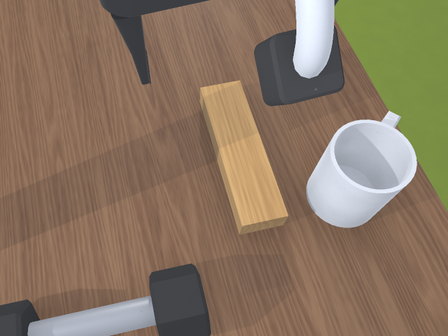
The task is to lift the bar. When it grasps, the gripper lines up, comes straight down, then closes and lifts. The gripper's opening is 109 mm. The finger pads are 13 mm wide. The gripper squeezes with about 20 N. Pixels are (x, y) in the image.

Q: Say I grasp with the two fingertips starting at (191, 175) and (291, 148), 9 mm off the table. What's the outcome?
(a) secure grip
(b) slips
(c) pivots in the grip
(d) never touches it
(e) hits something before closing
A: a
